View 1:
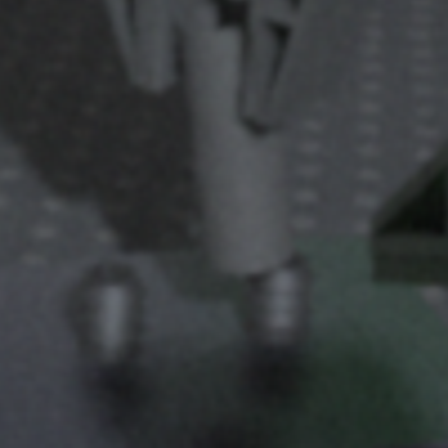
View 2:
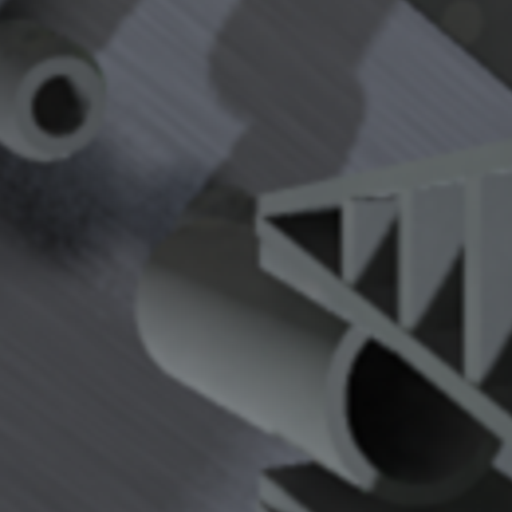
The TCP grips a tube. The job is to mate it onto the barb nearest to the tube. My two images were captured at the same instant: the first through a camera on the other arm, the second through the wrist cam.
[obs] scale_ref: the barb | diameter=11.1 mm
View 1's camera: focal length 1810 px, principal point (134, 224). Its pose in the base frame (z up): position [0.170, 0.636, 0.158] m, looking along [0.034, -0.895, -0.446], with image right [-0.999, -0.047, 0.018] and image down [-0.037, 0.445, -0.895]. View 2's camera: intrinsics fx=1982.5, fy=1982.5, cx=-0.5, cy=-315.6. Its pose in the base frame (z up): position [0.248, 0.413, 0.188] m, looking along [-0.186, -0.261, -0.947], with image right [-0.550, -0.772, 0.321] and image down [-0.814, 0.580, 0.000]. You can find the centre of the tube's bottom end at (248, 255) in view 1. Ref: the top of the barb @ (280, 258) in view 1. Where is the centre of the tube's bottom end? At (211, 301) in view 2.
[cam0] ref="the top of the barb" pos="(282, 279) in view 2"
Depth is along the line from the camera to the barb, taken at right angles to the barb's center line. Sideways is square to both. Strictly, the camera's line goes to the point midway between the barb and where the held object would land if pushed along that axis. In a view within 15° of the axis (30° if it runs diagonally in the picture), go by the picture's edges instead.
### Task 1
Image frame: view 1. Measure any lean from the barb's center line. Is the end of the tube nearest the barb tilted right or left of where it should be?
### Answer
right
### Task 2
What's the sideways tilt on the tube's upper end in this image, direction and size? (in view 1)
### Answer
Left, 8°
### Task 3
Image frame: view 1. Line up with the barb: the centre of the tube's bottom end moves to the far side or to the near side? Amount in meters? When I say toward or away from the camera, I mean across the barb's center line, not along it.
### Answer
Far side, 0.008 m
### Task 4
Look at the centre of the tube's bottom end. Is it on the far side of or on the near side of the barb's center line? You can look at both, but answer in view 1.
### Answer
Near side
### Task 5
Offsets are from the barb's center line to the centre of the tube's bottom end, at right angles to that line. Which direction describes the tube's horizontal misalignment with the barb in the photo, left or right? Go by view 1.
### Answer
Left
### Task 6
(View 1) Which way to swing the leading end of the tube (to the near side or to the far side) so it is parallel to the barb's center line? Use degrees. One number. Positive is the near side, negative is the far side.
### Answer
-1
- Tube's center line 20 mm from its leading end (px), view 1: (236, 136)
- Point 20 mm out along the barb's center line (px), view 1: (287, 144)
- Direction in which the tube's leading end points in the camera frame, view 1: [0.12, 0.90, 0.41]
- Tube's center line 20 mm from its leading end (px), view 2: (305, 345)
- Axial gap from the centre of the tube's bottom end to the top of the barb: 0.004 m
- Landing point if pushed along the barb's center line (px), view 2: (191, 288)
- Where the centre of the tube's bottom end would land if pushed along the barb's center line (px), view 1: (247, 279)
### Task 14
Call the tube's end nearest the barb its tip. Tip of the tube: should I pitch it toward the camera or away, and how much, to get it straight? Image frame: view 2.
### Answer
Toward, 7°
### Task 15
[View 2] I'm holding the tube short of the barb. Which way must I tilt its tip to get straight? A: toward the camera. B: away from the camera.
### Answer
A
